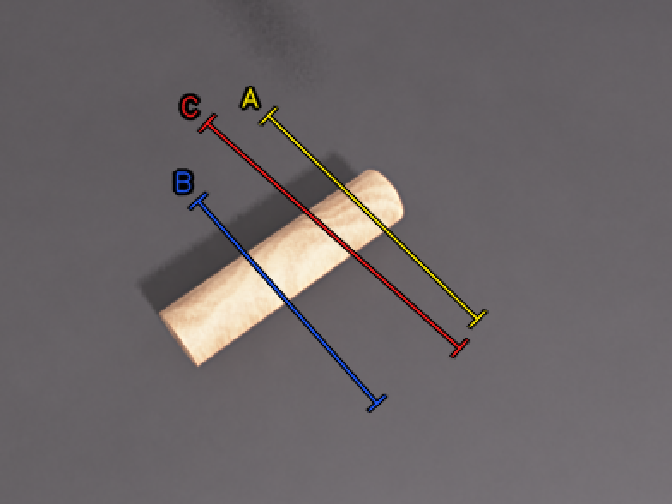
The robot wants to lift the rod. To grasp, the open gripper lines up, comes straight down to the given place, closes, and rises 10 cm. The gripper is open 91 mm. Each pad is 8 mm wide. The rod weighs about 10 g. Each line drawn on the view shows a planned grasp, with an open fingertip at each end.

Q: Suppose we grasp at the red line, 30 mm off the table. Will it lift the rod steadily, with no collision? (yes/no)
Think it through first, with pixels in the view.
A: Open fingertips: (207, 123) and (459, 348)
Way in: clear.
Between the pads: nothing. They close 12 mm short of it.
Answer: no
